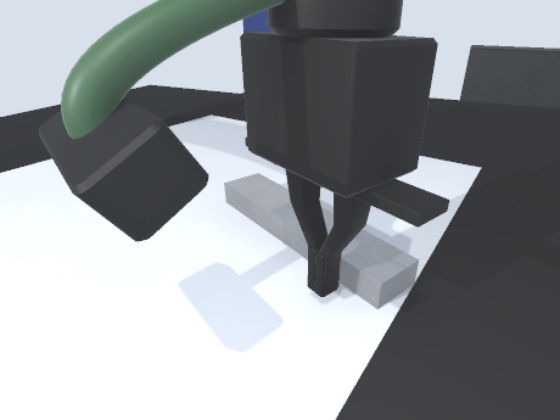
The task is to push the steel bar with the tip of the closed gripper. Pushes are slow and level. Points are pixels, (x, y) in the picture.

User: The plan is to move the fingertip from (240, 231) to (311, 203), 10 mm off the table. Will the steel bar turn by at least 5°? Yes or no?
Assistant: Yes
